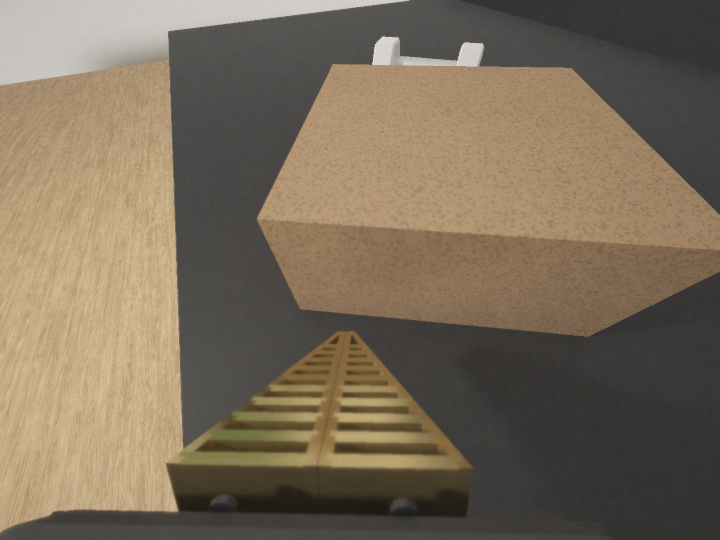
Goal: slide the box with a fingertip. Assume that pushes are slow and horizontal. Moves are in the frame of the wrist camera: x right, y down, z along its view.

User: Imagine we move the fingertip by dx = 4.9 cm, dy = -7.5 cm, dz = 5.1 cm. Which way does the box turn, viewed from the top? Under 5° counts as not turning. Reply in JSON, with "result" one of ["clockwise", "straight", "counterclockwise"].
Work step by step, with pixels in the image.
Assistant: The push goes from (346, 343) to (418, 219).
In the image, it goes mostly up.
The center of mass is at (443, 181). Projected to the push's height, it's at (444, 176).
The push's line passes through the center of mass.
Pushing up, through the center of mass, slides it with almost no turn.
Answer: {"result": "straight"}
